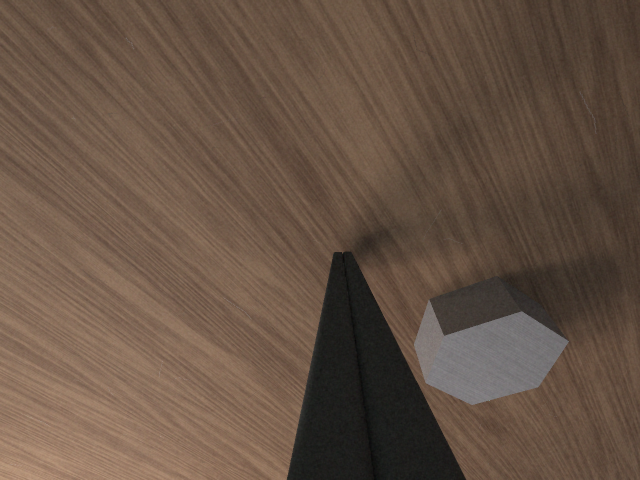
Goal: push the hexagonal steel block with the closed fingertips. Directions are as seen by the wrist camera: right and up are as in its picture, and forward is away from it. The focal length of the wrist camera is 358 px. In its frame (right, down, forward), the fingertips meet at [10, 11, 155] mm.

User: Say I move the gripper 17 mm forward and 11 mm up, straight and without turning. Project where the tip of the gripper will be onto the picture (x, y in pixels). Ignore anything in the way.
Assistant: [339, 241]

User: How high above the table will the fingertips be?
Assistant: -15 mm

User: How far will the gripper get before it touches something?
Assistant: About 6 mm
